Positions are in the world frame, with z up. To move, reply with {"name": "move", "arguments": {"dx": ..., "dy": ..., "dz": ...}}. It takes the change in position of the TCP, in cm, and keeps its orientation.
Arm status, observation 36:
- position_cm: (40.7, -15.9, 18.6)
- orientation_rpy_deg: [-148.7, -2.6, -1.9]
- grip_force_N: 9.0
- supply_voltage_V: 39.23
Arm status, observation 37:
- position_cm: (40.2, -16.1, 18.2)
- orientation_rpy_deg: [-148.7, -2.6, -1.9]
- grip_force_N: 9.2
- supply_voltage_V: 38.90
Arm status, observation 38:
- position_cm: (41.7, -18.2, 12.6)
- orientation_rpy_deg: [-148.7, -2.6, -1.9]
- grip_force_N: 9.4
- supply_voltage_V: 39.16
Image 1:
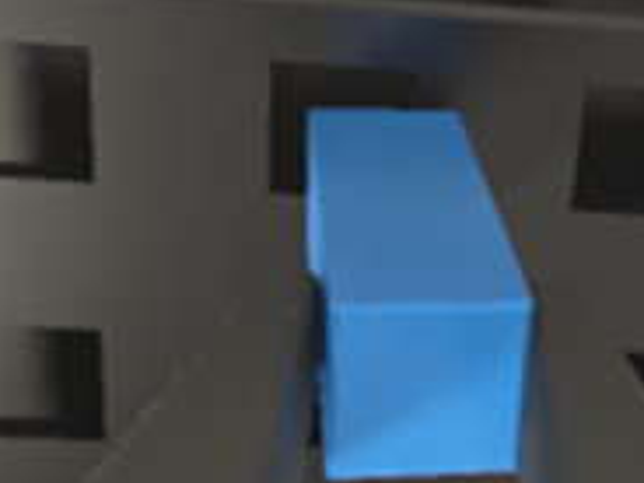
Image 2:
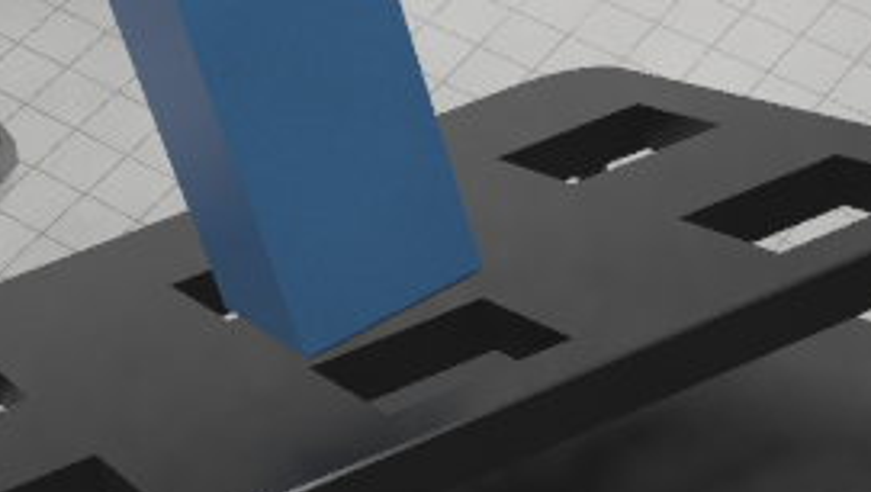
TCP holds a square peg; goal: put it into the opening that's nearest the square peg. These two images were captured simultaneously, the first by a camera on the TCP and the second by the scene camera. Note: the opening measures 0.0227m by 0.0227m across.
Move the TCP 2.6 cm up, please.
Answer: {"name": "move", "arguments": {"dx": 0.0, "dy": 0.0, "dz": 2.6}}
